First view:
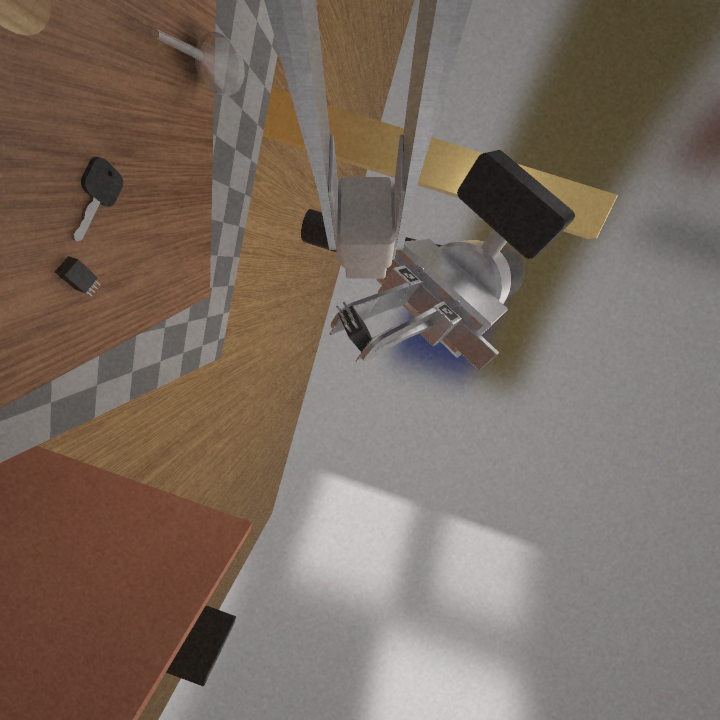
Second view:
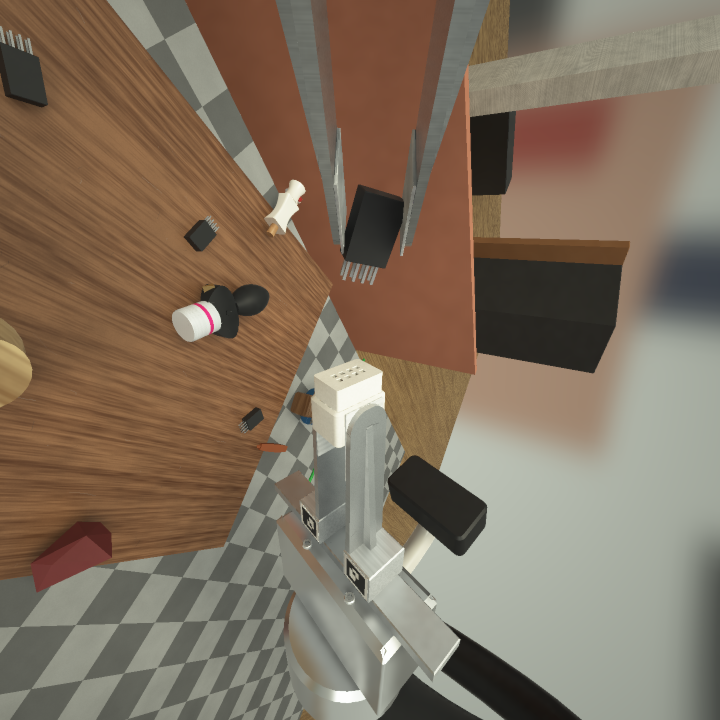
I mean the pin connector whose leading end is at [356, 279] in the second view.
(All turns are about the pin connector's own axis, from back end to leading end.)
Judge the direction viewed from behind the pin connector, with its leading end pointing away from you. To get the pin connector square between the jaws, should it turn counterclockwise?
no
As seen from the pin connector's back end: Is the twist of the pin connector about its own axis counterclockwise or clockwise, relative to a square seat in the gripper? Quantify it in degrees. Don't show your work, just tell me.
18° counterclockwise
